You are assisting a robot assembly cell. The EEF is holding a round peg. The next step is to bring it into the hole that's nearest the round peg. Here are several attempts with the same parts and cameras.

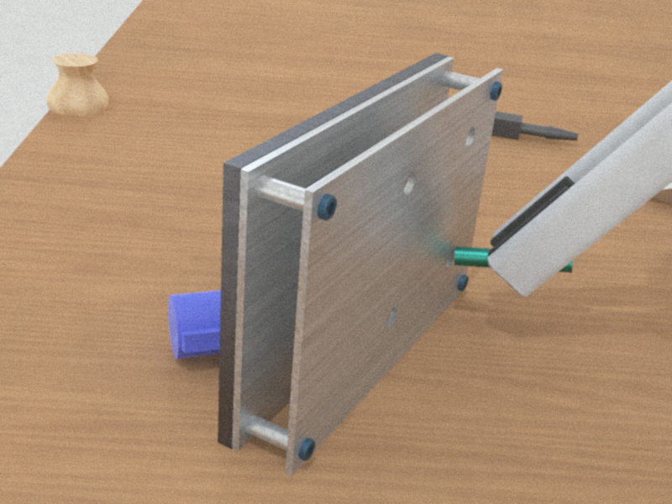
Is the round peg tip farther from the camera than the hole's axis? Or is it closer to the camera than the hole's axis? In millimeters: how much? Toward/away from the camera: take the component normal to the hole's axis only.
0.4 mm farther
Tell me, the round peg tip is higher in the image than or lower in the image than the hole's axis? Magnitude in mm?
1.5 mm higher
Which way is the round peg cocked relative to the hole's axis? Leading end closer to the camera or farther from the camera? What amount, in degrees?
10° closer
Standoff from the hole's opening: 1.1 mm

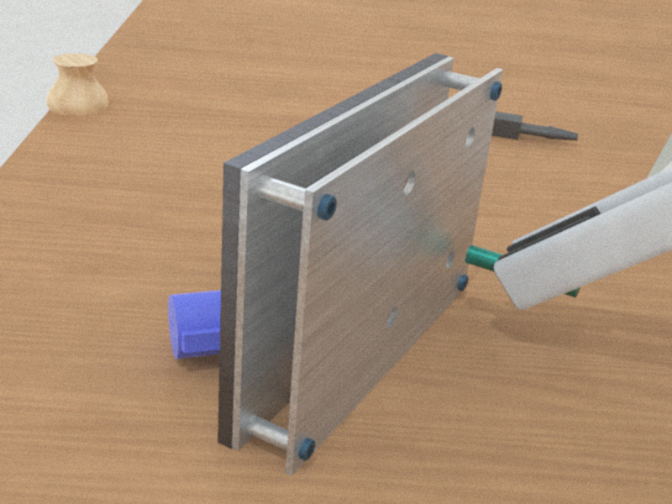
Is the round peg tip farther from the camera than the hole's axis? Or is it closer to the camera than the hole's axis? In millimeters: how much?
4.9 mm farther
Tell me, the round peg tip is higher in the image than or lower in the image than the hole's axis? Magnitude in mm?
3.5 mm higher
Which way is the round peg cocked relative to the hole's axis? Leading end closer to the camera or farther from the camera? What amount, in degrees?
1° closer
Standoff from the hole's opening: 3.9 mm

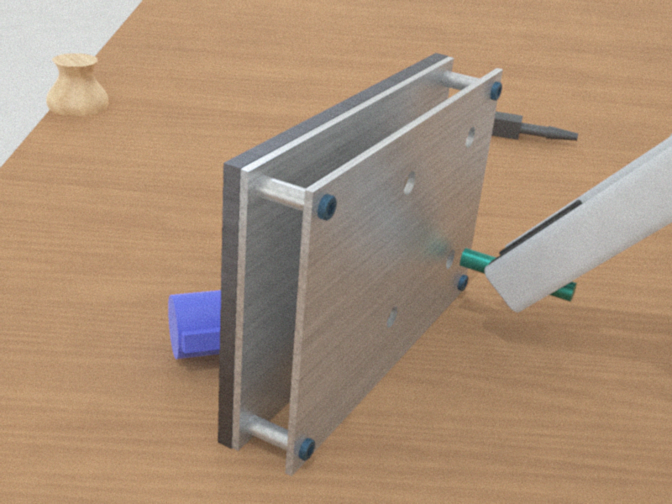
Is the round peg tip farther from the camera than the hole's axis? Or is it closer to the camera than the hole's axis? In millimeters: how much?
2.9 mm farther
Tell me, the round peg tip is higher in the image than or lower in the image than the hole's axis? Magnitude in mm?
2.0 mm higher
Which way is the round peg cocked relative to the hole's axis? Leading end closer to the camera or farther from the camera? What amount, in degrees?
3° closer
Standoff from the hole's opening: 3.0 mm

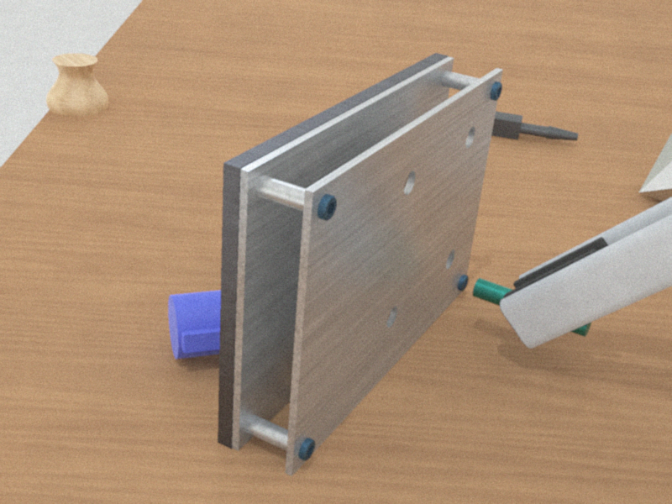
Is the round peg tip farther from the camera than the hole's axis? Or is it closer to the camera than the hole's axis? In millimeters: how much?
0.8 mm closer
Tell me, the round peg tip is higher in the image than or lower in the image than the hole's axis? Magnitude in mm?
6.0 mm lower
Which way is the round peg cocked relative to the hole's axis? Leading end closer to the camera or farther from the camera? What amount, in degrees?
2° farther
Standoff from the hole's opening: 11.5 mm

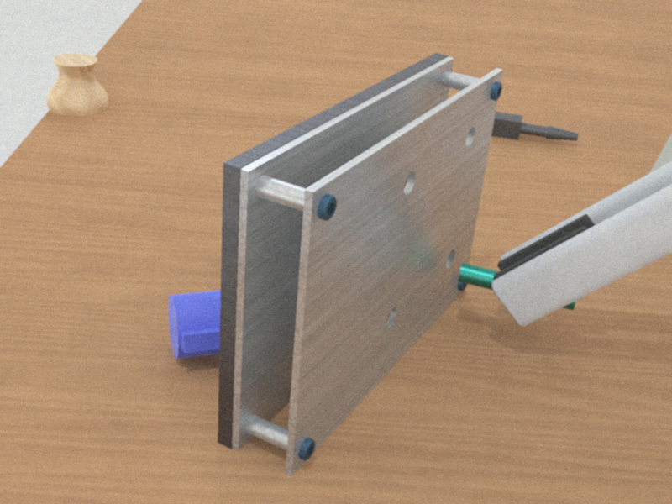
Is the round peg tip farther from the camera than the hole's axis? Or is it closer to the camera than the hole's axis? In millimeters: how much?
1.6 mm closer
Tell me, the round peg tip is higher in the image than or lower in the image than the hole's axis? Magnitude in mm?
3.0 mm lower
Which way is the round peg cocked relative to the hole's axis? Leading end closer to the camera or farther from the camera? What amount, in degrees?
11° closer
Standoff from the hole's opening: 5.1 mm
